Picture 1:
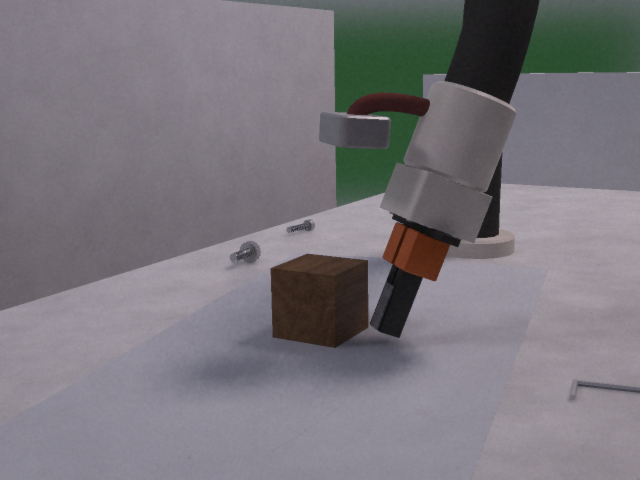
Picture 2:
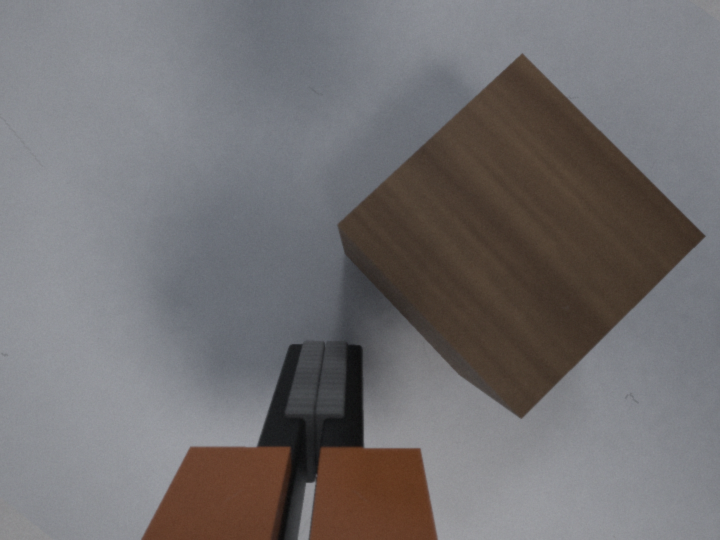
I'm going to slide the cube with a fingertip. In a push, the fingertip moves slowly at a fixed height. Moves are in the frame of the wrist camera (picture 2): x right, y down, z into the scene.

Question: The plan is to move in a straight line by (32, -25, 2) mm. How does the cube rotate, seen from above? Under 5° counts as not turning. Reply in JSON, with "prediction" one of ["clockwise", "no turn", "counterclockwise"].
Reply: {"prediction": "no turn"}

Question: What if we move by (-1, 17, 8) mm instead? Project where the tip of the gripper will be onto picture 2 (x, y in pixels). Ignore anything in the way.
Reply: (324, 415)

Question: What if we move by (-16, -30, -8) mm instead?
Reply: (271, 279)
